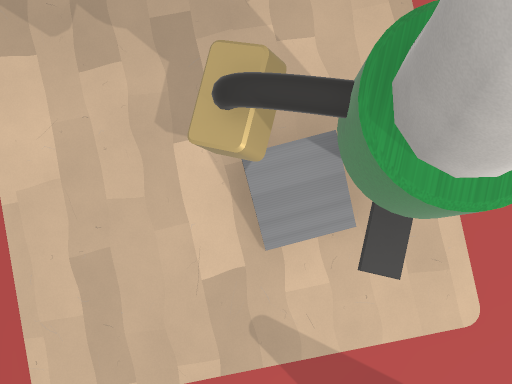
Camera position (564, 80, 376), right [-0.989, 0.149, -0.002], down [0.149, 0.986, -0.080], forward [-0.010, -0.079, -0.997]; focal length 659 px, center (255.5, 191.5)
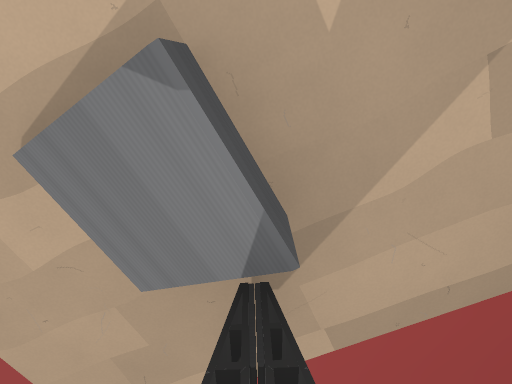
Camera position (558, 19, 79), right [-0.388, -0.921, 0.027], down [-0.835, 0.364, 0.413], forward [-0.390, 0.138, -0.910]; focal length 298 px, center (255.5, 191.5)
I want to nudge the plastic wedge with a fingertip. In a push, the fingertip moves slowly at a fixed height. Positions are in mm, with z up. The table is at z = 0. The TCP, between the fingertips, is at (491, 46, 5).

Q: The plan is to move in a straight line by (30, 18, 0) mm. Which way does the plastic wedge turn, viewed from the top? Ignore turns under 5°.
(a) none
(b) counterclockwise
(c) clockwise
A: c
